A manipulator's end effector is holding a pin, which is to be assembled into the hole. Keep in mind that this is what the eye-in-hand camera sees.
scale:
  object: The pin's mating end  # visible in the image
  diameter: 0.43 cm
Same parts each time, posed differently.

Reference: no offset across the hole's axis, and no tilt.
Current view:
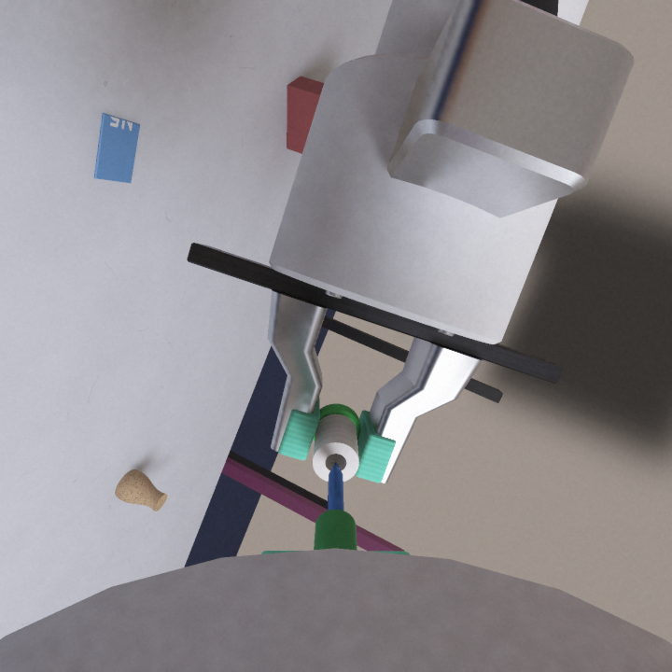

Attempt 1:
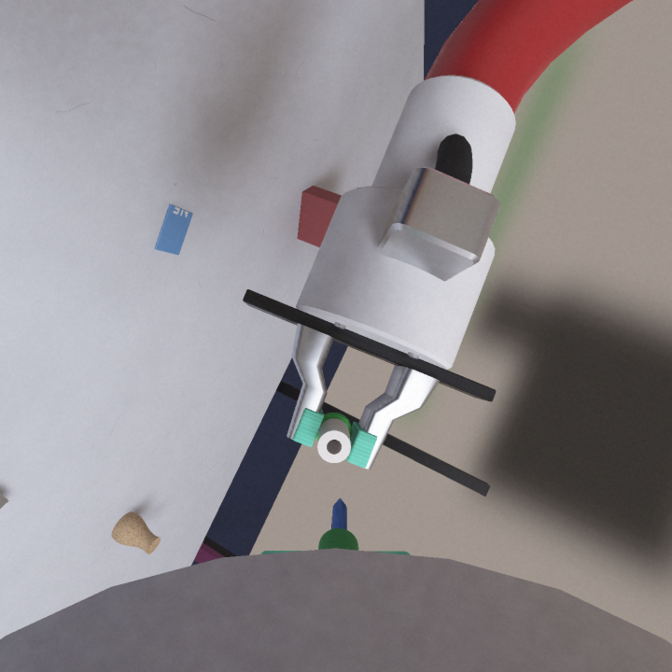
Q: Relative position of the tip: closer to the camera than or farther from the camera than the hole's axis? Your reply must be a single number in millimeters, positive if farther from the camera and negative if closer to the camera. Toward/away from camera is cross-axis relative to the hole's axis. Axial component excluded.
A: -1.5
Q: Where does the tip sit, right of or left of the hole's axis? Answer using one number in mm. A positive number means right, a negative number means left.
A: 1.6
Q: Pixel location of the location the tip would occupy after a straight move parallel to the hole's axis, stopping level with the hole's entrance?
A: (337, 443)
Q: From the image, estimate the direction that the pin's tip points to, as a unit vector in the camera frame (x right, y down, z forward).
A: [0.02, -0.07, 1.00]

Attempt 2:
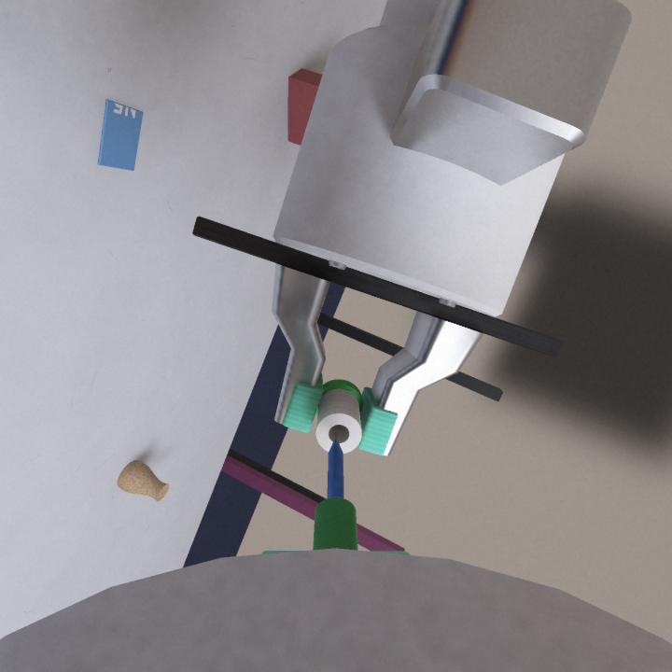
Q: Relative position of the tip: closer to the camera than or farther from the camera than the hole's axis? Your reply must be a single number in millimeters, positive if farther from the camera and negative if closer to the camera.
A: -1.4
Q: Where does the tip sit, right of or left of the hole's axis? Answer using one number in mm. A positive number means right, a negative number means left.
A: -0.9
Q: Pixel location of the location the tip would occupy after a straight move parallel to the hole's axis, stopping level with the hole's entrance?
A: (335, 430)
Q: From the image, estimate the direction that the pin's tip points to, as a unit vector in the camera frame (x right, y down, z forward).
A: [0.00, -0.45, 0.89]

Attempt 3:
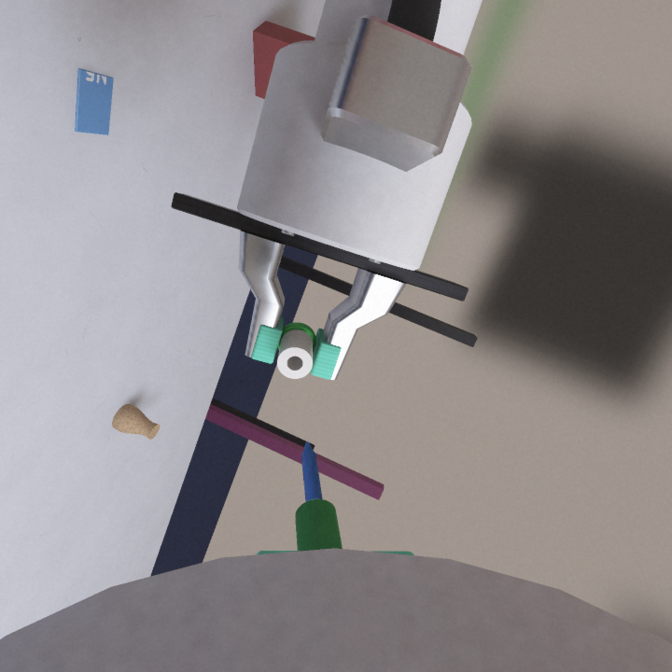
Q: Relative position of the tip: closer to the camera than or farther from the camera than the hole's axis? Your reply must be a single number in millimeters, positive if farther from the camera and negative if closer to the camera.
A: 0.1
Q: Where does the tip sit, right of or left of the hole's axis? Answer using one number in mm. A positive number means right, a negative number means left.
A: 5.8
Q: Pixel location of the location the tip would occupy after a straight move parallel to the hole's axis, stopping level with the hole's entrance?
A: (309, 364)
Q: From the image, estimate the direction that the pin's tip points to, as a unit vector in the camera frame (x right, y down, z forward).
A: [-0.14, -0.43, 0.89]

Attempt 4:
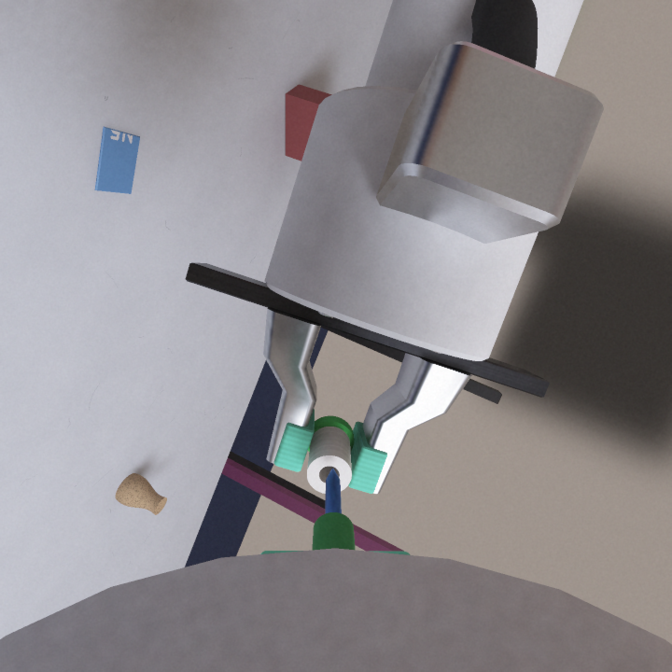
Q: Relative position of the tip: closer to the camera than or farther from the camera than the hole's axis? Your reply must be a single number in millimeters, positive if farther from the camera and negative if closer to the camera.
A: -4.3
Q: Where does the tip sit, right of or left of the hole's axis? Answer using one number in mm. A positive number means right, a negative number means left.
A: 1.1
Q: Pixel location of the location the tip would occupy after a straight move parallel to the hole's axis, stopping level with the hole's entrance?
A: (332, 463)
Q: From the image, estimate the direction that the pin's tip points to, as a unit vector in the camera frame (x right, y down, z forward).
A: [-0.01, -0.26, 0.97]

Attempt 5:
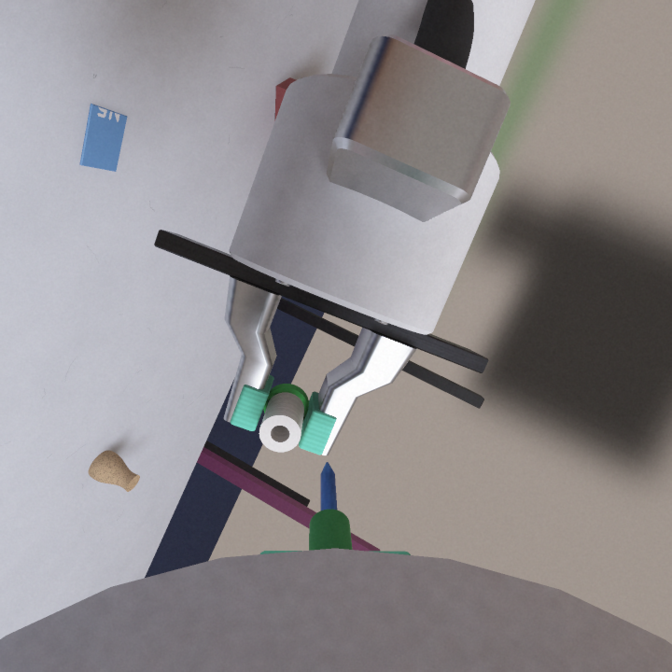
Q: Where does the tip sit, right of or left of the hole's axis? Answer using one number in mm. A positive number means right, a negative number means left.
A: 16.2
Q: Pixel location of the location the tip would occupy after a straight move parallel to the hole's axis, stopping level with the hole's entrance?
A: (327, 434)
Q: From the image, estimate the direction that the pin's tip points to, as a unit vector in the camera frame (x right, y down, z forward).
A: [-0.04, -0.30, 0.95]

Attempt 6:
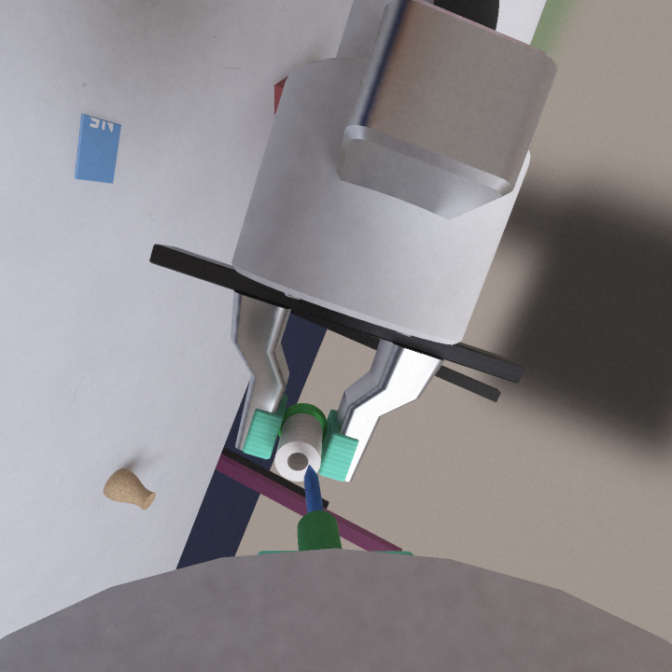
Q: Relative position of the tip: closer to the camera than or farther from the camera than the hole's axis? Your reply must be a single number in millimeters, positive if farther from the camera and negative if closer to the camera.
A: -0.6
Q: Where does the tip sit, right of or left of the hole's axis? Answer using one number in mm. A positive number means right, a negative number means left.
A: 3.7
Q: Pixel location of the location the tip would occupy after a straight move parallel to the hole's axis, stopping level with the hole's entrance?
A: (309, 461)
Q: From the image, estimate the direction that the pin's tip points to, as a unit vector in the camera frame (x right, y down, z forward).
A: [-0.13, -0.28, 0.95]
